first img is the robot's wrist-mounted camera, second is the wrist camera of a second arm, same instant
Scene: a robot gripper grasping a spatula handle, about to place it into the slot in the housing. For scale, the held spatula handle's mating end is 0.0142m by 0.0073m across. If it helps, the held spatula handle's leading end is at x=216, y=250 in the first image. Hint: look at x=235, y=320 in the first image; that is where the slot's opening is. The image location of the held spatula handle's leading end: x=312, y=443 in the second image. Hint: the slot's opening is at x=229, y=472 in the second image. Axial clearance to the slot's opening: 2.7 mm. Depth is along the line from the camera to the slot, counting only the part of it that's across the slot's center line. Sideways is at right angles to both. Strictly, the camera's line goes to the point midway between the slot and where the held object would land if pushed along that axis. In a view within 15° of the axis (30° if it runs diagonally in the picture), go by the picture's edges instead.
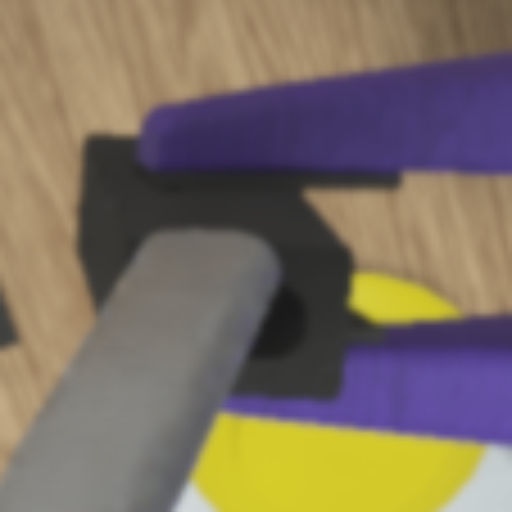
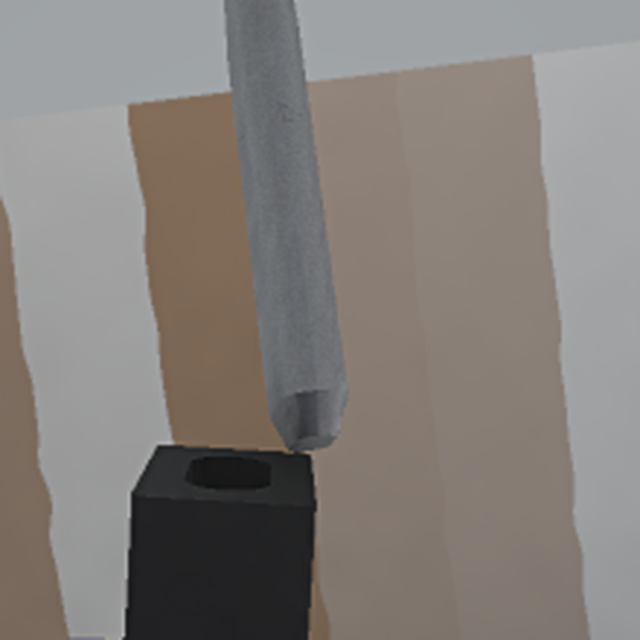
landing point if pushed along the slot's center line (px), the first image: x=212, y=243
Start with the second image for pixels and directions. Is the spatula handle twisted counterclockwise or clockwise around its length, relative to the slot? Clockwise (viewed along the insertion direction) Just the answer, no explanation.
counterclockwise
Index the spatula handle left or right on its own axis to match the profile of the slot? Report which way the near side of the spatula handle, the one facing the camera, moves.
left
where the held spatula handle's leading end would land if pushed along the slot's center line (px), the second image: x=310, y=470
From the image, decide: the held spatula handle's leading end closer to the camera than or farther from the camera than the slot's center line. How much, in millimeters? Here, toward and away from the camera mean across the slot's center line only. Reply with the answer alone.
3.1 mm farther
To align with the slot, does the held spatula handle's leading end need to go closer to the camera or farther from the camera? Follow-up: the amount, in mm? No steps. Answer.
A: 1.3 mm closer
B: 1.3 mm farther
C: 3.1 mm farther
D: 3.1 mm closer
D
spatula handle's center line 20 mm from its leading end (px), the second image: x=289, y=258
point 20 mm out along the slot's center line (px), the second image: x=240, y=271
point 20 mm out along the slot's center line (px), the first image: x=272, y=387
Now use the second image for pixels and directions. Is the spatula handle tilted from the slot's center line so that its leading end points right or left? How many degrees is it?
10 deg right
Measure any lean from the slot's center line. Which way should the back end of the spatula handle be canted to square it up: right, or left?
It should be canted right.
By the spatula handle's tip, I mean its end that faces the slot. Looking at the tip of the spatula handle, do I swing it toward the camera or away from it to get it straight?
Away
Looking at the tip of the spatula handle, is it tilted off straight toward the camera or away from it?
Toward
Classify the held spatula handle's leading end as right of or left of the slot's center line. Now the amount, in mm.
8.1 mm right
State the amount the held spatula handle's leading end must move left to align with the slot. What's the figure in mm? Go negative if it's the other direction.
8.1
